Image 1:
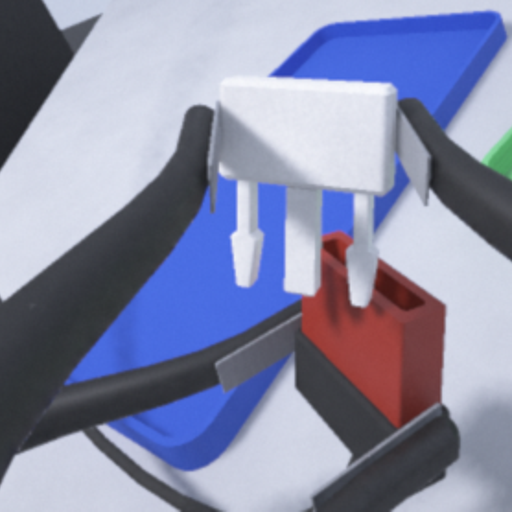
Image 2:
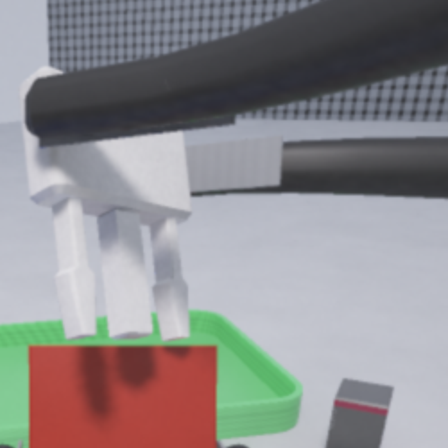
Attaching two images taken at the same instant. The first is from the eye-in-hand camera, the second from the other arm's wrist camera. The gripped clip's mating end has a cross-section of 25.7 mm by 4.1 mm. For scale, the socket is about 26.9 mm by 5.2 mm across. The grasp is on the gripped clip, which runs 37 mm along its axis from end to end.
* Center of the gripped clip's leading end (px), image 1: (302, 290)
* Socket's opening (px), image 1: (367, 271)
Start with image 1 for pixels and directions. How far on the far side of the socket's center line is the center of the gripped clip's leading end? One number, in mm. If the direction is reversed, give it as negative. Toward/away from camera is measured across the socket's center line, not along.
-9
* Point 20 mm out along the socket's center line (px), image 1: (369, 169)
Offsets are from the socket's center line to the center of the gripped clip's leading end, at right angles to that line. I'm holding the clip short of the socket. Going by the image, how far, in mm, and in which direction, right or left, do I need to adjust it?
11 mm, right
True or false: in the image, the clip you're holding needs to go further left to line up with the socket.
False
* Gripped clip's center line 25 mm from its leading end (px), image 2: (113, 174)
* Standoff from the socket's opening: 1 mm
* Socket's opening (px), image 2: (121, 345)
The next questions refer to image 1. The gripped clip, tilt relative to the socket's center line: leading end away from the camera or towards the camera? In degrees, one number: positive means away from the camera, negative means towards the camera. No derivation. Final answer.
-8
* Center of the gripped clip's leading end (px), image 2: (131, 337)
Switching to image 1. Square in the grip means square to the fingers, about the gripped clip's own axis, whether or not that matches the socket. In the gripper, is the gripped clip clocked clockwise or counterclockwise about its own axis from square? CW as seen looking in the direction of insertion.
Clockwise
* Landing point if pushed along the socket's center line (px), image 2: (131, 342)
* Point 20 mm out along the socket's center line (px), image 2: (121, 227)
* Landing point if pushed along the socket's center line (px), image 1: (302, 294)
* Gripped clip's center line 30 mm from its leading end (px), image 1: (305, 119)
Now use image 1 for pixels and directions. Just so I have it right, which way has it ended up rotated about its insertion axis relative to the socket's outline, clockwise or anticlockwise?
Anticlockwise
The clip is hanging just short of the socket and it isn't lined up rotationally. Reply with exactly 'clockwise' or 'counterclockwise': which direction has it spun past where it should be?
counterclockwise
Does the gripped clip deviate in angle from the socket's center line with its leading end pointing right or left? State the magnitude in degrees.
Left, 1 deg
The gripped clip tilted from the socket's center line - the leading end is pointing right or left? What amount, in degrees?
Left, 1 deg
